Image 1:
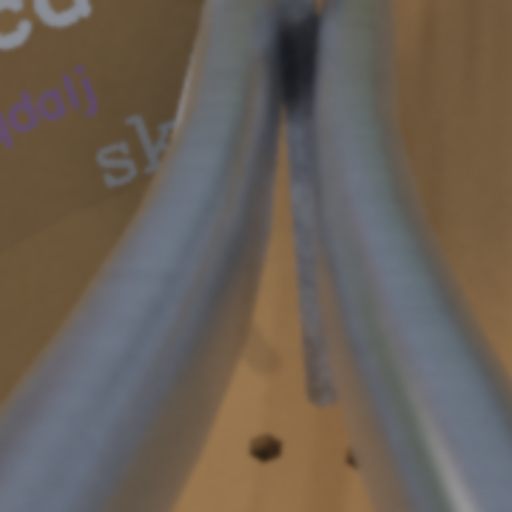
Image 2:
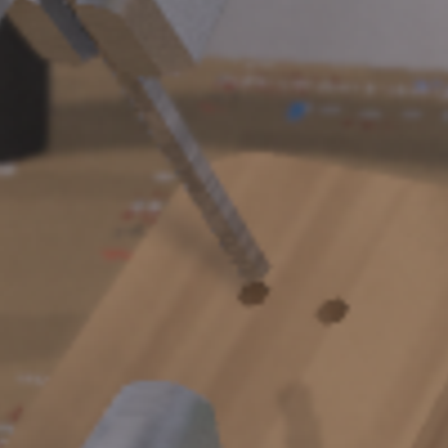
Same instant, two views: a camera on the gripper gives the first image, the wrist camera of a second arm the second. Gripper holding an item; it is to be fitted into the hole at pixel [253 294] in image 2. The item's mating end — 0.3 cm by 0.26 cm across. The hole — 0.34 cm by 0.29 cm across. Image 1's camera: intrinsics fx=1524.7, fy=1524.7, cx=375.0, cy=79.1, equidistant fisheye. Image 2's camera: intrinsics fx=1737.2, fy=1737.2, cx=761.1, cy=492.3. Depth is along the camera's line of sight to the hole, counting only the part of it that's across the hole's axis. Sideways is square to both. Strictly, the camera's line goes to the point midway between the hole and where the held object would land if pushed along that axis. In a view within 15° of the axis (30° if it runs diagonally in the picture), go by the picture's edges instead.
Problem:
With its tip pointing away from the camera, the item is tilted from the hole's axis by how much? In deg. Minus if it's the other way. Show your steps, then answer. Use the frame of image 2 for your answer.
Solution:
If it were straight, the item would be seen about 46° from end-on
It's seen about 39° from end-on
Its tail end leans 46 - 39 = 7° closer to the camera, so its tip points farther from the camera
=> 7
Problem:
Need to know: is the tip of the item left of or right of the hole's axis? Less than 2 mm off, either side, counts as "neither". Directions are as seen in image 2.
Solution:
neither
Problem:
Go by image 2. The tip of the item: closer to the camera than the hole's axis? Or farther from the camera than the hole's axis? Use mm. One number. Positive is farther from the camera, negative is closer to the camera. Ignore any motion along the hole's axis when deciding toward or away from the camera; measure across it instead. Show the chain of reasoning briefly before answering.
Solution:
Image 2: tip at (255, 270), hole at (253, 294)
Image 1: tip at (323, 396), hole at (362, 456)
Let g be the gap along the axis, d the offset away from image 2's camera, and s the offset to the right in image 2
s ≈ 1.2 mm
In image 2 it looks 1.8 mm out along the axis: 0.71 g + 0.7 d = 1.8
In image 1 it looks 5.0 mm out along the axis: 0.57 g - 0.54 d - 0.61 s = 5.0
Solving: g = 6.4 mm, d = -3.9 mm
=> -3.9
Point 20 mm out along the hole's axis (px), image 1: (371, 311)
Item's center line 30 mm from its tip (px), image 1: (304, 116)
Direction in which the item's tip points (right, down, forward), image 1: [0.03, 0.82, 0.57]
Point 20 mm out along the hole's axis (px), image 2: (170, 146)
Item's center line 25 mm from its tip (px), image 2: (147, 96)
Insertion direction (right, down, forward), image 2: [0.12, 0.54, 0.83]
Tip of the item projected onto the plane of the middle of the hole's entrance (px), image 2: (279, 313)
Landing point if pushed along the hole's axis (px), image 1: (322, 439)
